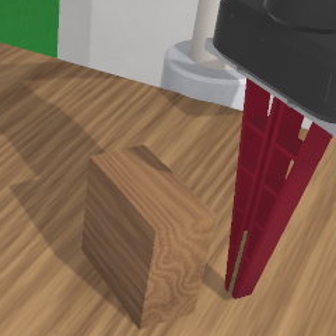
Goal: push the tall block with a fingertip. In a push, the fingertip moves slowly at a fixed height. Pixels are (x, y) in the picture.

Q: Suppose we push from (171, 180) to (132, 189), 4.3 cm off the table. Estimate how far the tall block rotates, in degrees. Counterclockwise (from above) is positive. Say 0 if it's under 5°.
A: 17
